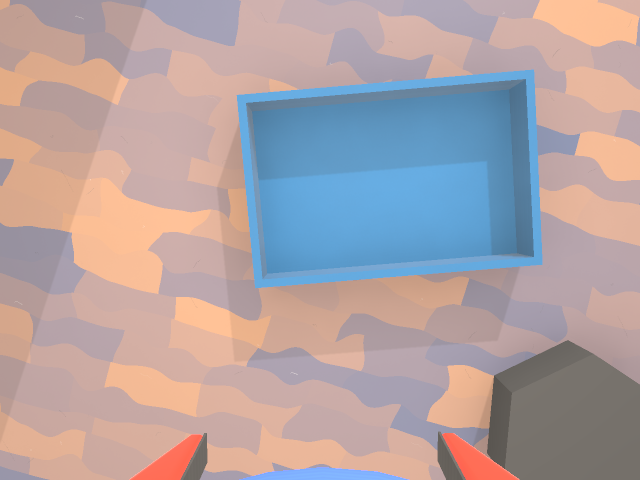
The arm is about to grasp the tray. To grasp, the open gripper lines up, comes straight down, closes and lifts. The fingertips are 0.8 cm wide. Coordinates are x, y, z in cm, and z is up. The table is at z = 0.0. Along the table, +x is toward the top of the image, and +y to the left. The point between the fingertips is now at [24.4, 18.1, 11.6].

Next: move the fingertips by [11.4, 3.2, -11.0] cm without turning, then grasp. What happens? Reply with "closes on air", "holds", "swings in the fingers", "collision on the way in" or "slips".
collision on the way in

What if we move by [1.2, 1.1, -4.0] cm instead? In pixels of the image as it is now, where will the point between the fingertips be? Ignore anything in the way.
[291, 353]

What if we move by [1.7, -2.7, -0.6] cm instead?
[419, 376]

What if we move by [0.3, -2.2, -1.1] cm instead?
[395, 416]

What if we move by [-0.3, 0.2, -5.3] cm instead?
[316, 378]
